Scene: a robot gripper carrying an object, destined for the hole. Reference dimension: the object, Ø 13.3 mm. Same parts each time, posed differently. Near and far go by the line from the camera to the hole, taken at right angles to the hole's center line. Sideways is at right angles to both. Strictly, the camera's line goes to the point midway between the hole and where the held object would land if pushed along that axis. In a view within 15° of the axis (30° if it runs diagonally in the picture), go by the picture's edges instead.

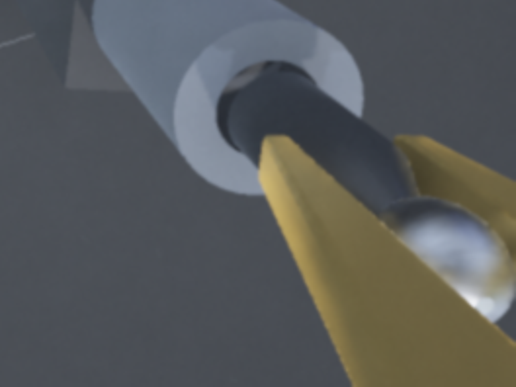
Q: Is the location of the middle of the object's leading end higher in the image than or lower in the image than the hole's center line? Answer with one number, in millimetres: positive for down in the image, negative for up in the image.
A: 0.0
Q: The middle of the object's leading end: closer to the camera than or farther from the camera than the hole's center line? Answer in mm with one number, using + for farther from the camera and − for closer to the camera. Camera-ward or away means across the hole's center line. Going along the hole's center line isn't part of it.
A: 0.0
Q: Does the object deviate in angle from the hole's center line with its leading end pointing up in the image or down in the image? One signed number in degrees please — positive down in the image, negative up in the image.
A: 0
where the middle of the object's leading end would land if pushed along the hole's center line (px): (268, 109)

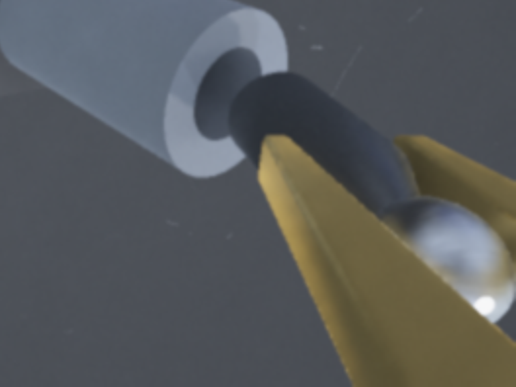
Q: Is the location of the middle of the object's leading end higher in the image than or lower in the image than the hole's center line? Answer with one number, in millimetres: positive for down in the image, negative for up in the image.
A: -0.1
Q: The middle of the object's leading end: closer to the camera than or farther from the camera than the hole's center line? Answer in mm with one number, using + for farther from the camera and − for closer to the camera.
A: -1.7
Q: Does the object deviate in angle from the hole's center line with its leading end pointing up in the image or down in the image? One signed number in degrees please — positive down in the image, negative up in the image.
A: -12
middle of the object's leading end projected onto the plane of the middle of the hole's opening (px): (223, 90)

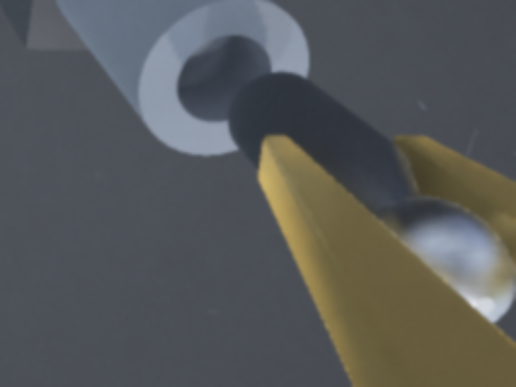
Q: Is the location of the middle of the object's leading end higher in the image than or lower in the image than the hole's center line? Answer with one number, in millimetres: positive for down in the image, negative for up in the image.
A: -1.3
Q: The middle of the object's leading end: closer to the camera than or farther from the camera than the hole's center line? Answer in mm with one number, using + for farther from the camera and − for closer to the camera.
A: +1.4
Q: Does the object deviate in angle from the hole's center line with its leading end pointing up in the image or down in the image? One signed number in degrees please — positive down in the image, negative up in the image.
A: +1
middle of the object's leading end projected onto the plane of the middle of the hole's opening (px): (236, 79)

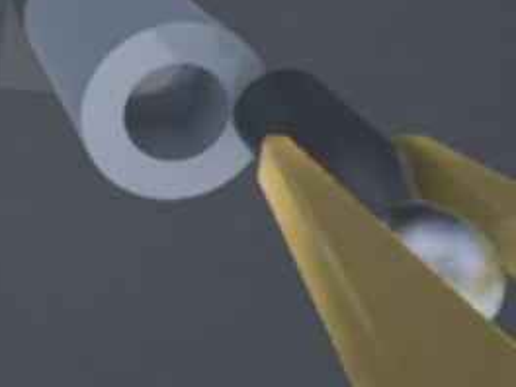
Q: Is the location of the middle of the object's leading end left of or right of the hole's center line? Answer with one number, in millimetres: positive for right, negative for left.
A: +10.2
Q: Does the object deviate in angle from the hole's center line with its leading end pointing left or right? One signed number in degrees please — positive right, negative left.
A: +4
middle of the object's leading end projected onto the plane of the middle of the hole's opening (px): (279, 110)

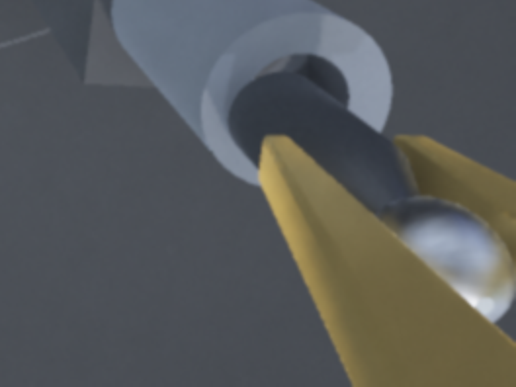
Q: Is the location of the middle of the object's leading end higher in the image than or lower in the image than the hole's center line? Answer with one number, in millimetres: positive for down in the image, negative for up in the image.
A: +3.2
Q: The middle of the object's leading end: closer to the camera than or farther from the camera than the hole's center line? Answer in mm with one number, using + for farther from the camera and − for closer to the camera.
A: -1.9
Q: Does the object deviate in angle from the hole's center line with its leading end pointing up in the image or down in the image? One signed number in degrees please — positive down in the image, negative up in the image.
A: 0
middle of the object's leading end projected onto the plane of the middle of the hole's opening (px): (270, 111)

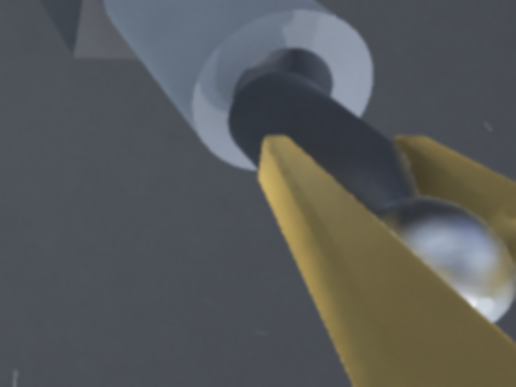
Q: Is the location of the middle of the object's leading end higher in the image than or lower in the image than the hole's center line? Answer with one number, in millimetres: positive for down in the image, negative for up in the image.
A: +2.9
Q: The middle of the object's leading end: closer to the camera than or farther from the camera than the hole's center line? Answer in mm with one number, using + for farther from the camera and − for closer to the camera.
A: -3.2
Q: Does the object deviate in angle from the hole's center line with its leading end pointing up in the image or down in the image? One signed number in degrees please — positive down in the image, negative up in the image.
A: +3
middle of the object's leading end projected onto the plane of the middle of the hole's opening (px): (253, 93)

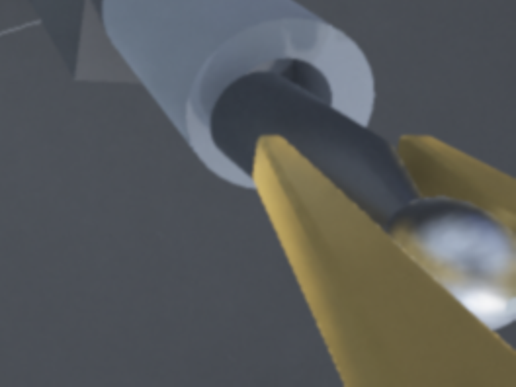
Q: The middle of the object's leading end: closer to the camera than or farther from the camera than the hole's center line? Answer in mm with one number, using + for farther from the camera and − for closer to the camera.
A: -4.2
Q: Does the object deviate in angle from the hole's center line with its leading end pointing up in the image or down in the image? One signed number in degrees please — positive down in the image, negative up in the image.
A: +7
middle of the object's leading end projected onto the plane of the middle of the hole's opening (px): (241, 104)

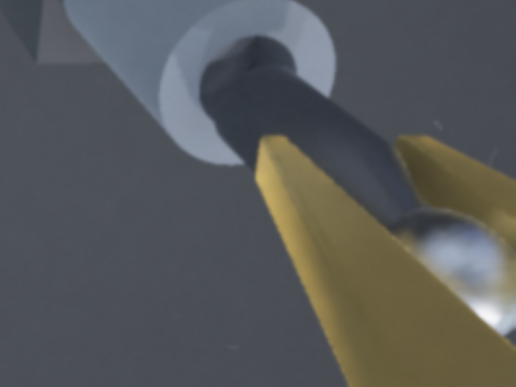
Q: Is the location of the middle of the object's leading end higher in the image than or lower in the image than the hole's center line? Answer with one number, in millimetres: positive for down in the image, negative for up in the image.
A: +1.6
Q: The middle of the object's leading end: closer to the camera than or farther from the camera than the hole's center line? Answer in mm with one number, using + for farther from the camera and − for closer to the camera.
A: -0.4
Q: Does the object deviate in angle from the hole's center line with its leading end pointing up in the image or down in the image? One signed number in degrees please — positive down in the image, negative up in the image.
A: 0
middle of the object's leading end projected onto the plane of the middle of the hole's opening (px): (238, 89)
